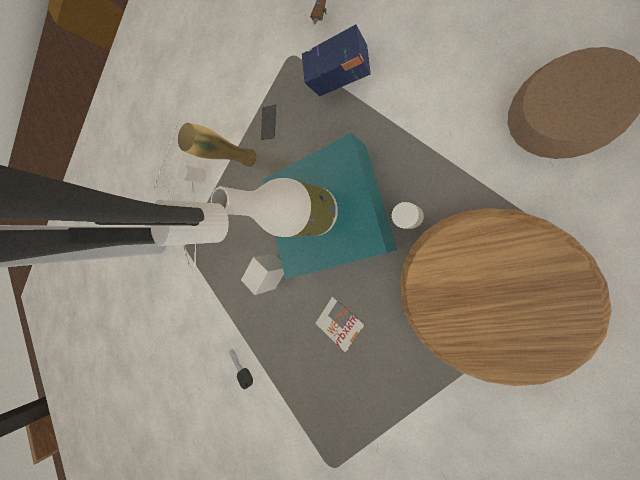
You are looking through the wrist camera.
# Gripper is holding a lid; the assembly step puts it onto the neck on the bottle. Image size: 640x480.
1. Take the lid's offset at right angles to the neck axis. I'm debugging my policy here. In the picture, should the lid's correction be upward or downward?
Upward

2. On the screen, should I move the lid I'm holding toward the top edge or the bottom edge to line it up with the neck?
top

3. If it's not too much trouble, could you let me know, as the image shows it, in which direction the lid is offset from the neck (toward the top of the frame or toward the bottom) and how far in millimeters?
Toward the bottom of the frame, 12.3 mm

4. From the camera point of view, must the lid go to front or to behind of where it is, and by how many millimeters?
To behind, 2.4 mm

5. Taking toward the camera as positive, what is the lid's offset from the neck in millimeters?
2.4 mm

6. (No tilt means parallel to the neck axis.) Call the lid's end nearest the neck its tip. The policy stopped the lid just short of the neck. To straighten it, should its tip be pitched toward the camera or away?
Its tip should be pitched away from the camera.

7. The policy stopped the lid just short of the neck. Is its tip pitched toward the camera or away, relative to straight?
Its tip is pitched toward the camera.
